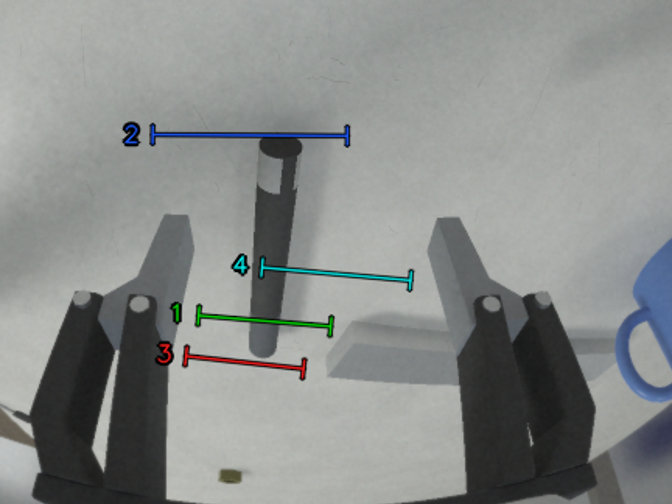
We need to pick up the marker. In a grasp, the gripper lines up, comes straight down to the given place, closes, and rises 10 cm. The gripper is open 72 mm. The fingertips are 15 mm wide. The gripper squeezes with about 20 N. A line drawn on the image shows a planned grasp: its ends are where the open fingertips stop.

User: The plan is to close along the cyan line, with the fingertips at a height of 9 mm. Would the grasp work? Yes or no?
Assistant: No
